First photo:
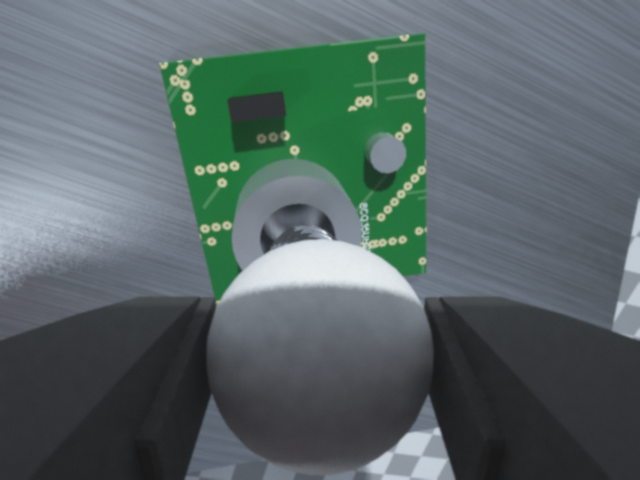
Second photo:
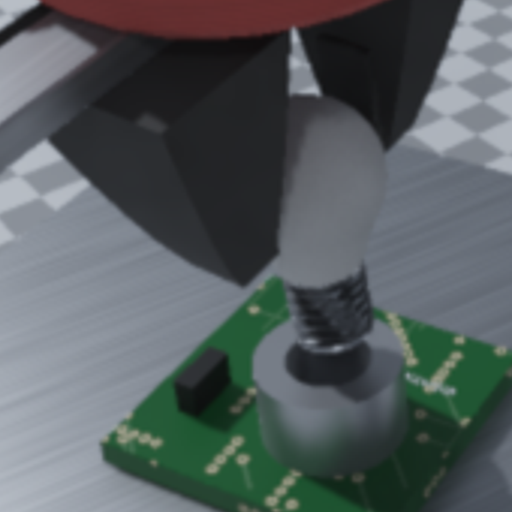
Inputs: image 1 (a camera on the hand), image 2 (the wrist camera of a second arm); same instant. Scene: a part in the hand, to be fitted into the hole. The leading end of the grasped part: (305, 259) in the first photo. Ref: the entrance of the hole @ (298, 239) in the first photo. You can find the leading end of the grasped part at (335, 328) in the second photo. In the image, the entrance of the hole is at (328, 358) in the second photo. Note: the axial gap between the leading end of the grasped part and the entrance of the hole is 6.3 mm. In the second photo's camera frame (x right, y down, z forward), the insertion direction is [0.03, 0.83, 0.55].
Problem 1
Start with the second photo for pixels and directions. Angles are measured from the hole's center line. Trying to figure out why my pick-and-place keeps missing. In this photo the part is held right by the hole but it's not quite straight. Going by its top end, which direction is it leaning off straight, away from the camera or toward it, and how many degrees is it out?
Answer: Away from the camera, 2°
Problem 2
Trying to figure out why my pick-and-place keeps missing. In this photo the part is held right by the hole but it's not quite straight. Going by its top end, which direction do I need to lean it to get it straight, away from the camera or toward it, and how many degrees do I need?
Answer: Toward the camera, 2°
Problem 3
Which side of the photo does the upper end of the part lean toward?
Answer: The left.
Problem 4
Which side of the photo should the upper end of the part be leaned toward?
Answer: The right.
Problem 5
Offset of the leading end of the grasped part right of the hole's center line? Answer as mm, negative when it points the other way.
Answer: 1.6
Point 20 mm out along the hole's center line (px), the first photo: (307, 289)
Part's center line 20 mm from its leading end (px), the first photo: (313, 310)
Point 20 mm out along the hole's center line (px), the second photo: (318, 262)
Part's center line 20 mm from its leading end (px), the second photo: (315, 229)
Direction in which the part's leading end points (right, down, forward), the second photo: [0.12, 0.84, 0.53]
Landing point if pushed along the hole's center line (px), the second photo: (337, 358)
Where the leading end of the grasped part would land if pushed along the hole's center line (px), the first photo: (302, 245)
